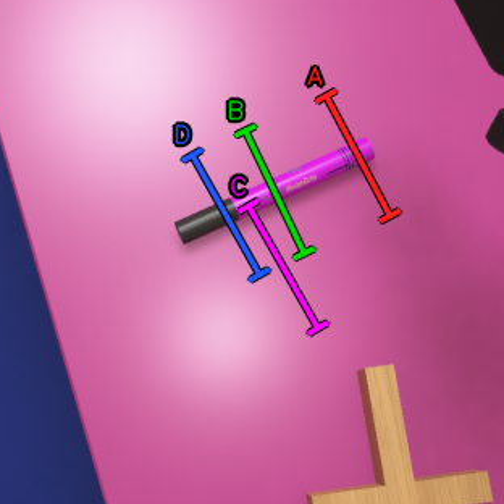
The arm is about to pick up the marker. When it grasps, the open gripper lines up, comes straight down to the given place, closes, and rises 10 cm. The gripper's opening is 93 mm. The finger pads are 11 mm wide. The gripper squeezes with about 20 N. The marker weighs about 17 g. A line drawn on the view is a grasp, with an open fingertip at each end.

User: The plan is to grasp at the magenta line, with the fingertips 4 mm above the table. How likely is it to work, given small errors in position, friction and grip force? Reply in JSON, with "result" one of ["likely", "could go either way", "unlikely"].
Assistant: {"result": "unlikely"}
